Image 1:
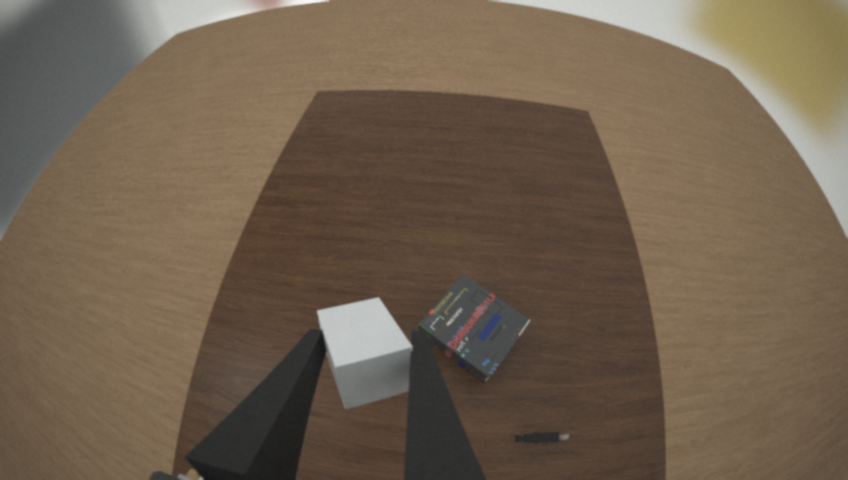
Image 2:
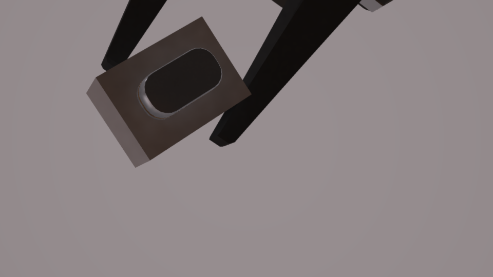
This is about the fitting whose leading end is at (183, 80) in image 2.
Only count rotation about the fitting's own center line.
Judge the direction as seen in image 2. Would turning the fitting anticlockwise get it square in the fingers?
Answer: yes
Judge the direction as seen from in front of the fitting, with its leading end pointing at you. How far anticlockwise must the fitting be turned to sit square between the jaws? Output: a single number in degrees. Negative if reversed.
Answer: 24
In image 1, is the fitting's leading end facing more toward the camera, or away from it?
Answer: away
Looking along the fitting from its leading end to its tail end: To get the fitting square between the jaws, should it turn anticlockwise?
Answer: yes
